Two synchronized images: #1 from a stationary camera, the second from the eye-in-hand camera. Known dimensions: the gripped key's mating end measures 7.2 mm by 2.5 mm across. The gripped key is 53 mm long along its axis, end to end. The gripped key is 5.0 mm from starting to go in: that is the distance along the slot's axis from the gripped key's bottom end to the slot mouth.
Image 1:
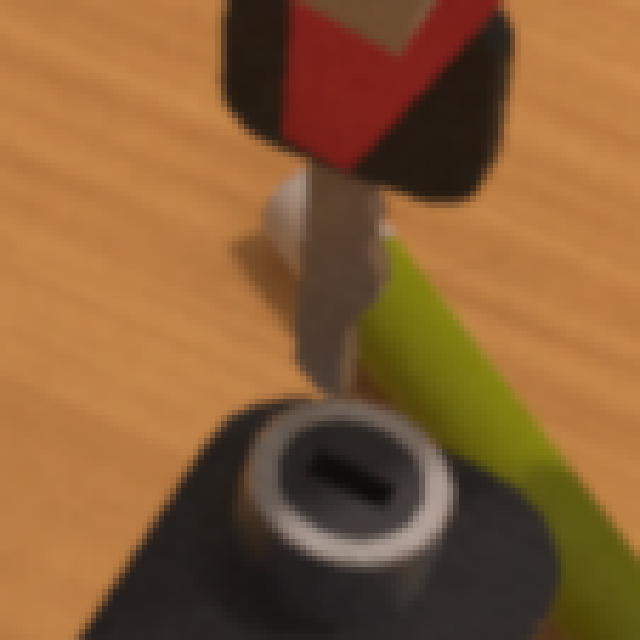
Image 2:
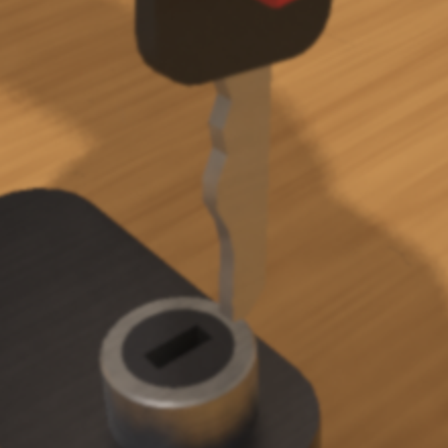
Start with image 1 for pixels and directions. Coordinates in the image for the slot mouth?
(351, 479)
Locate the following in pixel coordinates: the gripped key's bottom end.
(334, 386)
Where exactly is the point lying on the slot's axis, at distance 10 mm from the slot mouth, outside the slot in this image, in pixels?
(375, 411)
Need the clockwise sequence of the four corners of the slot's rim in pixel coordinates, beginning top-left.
(318, 447), (399, 486), (384, 511), (303, 472)
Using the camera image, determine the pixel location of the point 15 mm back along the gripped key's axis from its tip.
(344, 277)
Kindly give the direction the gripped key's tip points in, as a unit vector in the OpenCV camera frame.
[0.07, 0.54, 0.84]
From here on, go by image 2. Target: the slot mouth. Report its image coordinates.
(178, 346)
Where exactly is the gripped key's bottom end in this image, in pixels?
(233, 314)
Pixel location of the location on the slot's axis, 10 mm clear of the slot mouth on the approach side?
(171, 278)
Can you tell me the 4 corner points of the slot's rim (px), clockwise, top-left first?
(142, 355), (196, 324), (213, 338), (158, 370)
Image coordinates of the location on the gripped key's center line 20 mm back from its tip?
(236, 153)
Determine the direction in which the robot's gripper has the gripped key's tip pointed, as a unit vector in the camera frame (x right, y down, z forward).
[-0.01, 0.93, 0.36]
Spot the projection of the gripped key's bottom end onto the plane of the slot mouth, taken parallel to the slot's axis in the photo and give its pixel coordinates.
(235, 348)
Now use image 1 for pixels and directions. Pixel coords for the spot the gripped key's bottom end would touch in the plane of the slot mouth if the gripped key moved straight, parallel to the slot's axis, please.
(323, 420)
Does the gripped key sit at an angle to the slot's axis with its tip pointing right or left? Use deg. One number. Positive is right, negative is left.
8
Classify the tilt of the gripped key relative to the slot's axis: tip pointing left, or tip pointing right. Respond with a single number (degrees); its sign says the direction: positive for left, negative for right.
-8
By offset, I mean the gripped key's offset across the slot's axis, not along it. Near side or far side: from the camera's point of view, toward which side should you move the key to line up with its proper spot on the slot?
Near side
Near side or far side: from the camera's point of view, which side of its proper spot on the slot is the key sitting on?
Far side
